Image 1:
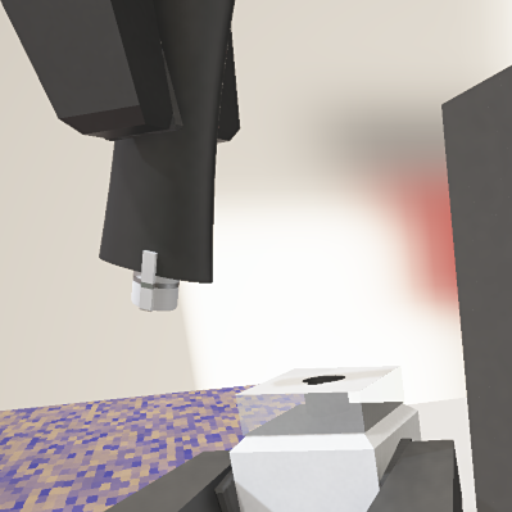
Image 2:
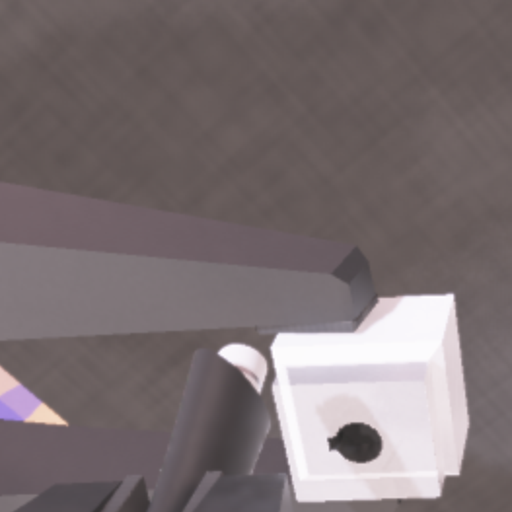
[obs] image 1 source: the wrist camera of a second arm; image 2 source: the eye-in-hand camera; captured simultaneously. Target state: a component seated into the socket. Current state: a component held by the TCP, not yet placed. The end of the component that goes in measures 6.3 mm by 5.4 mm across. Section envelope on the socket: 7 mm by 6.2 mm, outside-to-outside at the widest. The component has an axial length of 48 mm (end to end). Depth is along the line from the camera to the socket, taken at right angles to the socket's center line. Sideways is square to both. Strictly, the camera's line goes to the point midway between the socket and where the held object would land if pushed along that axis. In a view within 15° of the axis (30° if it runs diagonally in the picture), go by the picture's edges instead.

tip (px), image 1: (154, 304)
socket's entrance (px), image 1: (324, 379)
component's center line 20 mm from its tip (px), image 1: (166, 152)
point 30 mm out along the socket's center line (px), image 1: (292, 162)
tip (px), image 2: (243, 361)
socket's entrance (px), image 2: (358, 442)
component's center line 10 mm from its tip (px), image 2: (221, 428)
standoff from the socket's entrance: 12 mm
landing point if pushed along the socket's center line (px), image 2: (268, 314)
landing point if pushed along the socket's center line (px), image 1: (172, 394)
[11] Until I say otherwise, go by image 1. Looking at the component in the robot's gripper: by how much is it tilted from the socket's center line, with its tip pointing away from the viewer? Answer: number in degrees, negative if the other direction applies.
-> 13
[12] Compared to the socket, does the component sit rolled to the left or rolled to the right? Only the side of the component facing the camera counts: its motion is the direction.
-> right
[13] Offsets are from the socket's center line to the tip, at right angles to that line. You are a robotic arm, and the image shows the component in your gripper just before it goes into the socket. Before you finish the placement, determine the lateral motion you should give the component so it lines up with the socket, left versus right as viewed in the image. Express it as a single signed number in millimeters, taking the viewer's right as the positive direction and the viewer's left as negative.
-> +20 mm
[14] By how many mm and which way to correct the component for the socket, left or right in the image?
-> 20 mm right
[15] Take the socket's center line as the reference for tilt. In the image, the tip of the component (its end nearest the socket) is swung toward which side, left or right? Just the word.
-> left
